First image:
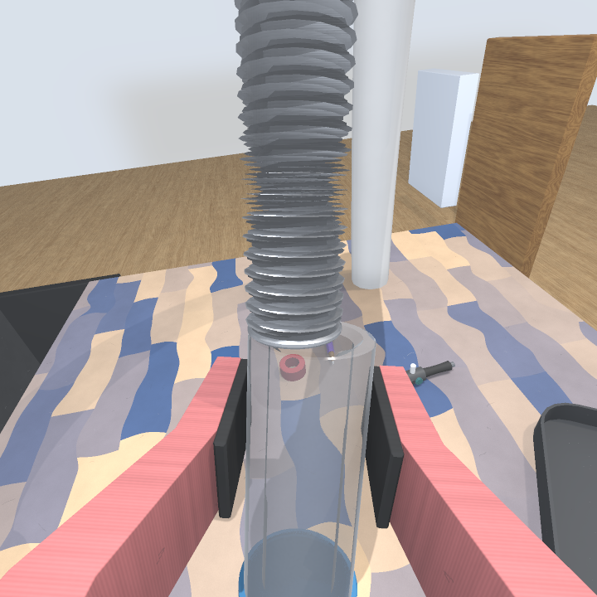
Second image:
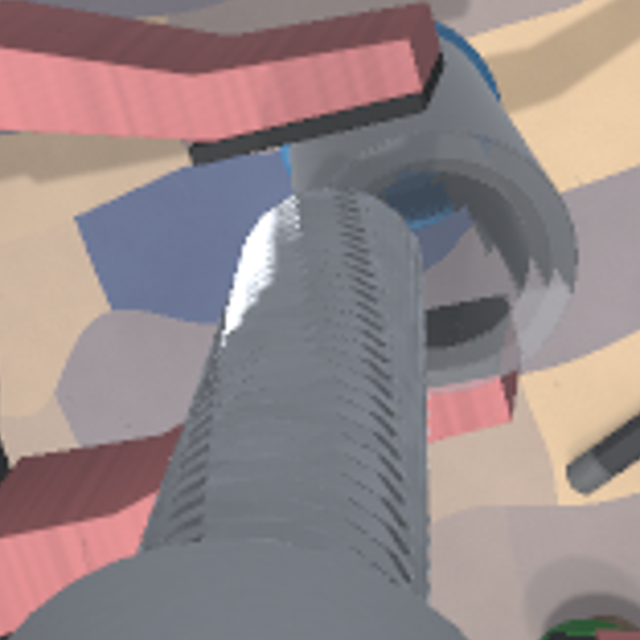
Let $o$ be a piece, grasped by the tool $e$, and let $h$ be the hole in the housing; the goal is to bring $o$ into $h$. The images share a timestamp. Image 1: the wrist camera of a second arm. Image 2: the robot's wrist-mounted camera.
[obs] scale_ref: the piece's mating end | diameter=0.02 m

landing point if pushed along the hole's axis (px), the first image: x=293, y=349
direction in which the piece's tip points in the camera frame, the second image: [0.12, -0.29, 0.95]
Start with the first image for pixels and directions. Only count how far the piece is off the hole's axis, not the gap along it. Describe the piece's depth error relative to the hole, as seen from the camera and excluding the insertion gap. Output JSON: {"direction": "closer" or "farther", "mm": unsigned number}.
{"direction": "closer", "mm": 11.1}
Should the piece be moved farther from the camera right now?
Yes
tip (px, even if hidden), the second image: x=332, y=272
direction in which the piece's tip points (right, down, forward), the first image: [-0.01, 0.96, 0.29]
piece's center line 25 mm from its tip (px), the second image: x=320, y=347
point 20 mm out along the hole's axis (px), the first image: x=316, y=250
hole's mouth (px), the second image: x=438, y=266
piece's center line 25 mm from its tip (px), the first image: x=295, y=205
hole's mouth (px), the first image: x=311, y=334
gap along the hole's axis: 4.1 mm
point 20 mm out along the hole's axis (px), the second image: x=458, y=325
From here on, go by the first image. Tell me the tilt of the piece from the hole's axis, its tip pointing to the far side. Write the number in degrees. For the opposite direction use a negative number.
5
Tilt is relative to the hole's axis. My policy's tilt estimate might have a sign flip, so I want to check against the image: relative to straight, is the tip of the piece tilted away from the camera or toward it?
The tip is tilted away from the camera.
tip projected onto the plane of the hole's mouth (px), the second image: x=331, y=261
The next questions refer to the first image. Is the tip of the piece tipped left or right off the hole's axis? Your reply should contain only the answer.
right
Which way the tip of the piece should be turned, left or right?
It should be turned to the left.
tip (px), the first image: x=294, y=330
